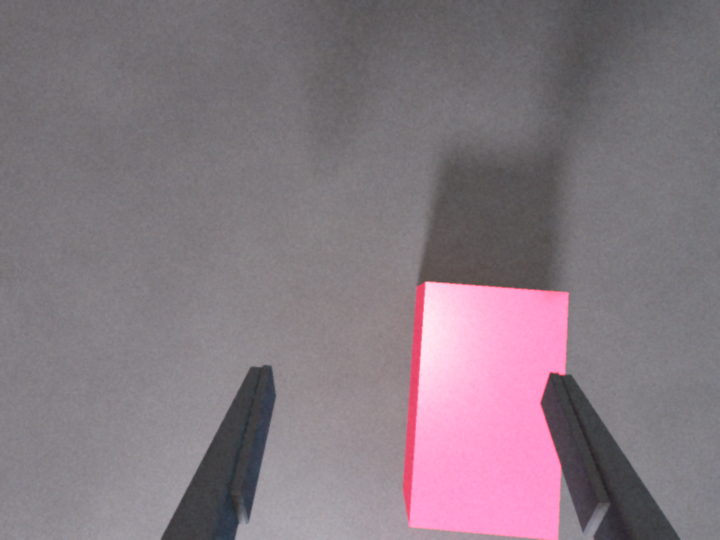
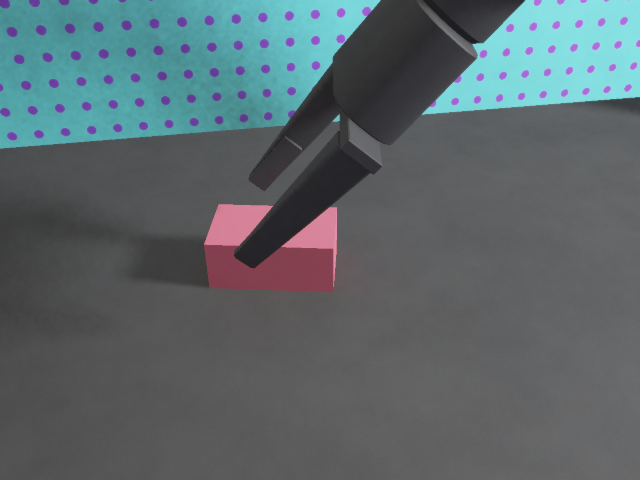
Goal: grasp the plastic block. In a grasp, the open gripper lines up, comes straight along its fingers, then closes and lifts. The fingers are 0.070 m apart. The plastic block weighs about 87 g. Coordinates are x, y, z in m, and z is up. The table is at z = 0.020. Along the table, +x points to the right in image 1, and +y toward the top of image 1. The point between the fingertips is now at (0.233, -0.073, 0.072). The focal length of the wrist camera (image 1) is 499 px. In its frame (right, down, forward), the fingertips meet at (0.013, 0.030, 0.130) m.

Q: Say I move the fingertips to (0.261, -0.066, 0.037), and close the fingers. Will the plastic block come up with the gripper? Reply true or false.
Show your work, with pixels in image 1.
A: Open fingertips: (378, 345) and (592, 350)
Their height above the table: 0.017 m
Way in: clear.
The fingers overlap it by 0.023 m from their tips.
Width at the pads: 0.044 m
Once gripped, the pads press on it head-on.
Weight: about 87 g
Center of mass: (478, 398)
The pads can hold that.
Answer: true

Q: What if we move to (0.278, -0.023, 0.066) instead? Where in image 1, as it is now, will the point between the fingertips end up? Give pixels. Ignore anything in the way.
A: (566, 197)

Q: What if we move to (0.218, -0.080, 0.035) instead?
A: (354, 387)
